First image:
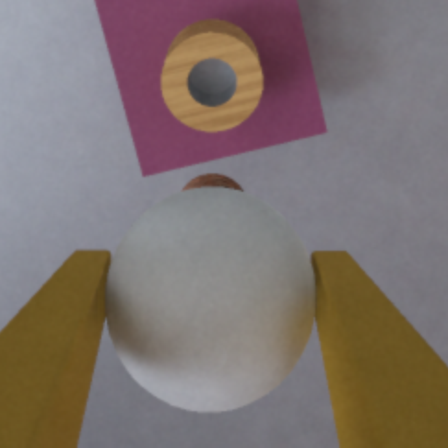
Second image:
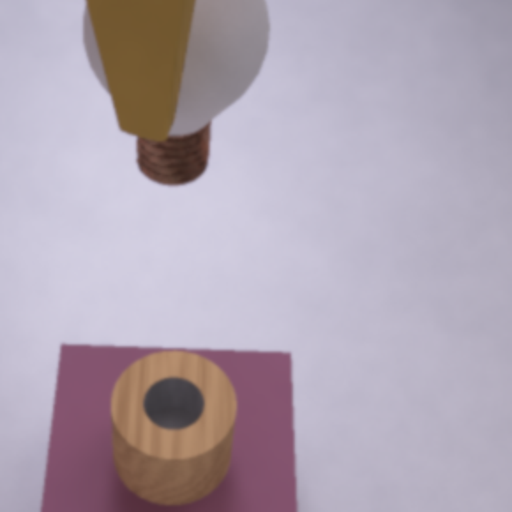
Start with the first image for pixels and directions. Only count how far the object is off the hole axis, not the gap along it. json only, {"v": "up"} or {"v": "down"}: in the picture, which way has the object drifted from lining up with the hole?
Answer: {"v": "down"}

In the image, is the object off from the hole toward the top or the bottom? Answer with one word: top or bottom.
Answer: bottom
